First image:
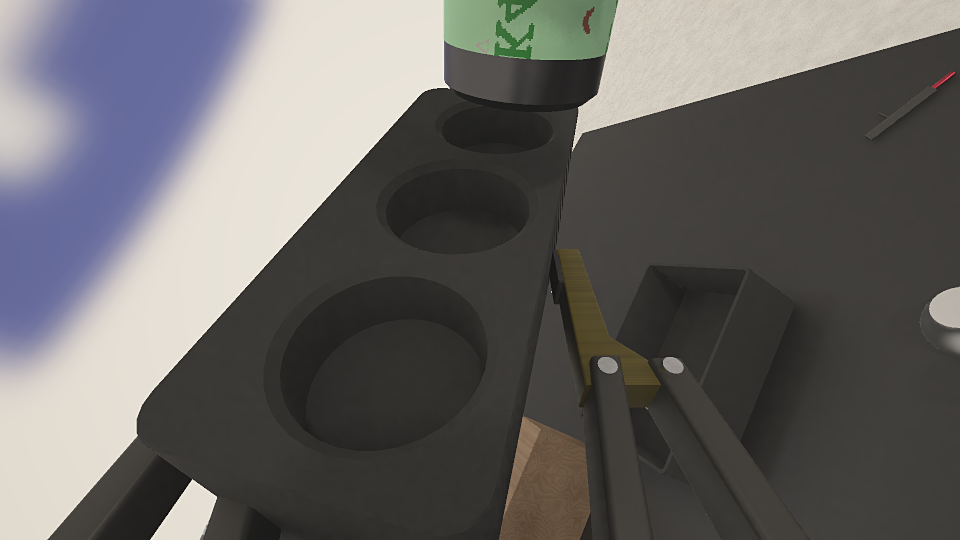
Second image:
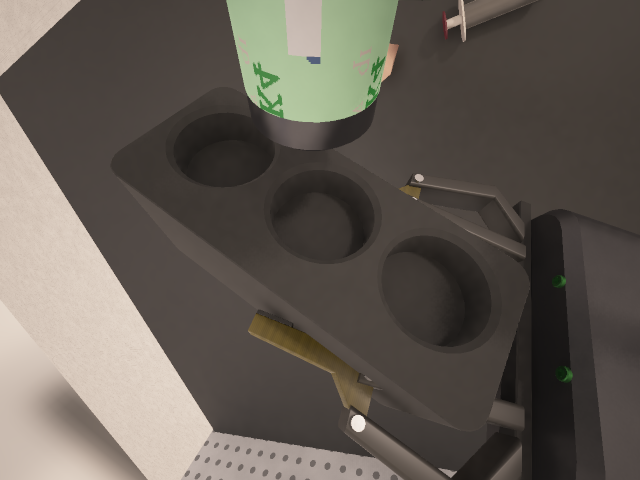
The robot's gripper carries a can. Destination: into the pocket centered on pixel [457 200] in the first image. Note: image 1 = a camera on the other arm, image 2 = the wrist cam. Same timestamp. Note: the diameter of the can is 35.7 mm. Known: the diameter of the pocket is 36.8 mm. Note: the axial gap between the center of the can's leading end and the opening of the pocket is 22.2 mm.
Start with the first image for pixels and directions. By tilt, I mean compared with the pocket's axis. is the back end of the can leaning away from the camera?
yes
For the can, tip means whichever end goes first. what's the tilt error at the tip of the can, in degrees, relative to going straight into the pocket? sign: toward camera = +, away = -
+7.2°
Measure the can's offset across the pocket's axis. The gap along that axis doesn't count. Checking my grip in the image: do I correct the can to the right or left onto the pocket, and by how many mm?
Left, 14.9 mm
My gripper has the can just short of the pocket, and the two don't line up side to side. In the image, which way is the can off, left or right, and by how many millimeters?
Right, 14.9 mm
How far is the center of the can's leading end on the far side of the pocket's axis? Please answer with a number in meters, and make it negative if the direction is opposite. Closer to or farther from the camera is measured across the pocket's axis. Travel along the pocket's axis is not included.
+0.0125
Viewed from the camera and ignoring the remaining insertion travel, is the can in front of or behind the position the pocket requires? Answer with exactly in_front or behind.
behind
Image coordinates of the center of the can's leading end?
(519, 91)
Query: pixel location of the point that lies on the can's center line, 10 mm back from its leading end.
(524, 43)
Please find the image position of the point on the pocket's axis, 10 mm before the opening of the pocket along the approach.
(455, 164)
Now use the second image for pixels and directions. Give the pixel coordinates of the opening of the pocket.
(324, 208)
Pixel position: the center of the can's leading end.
(312, 114)
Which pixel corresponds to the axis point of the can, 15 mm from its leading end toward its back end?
(312, 60)
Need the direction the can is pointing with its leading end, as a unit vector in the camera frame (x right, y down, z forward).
[-0.02, 0.52, 0.85]
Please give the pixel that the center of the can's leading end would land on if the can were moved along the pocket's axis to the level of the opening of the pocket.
(307, 165)
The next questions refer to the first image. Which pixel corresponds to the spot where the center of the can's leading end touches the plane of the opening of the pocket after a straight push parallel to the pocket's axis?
(514, 173)
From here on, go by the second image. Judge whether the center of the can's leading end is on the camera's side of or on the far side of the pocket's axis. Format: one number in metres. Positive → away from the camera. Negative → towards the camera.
+0.0174
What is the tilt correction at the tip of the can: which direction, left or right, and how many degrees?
Left, 6.2°
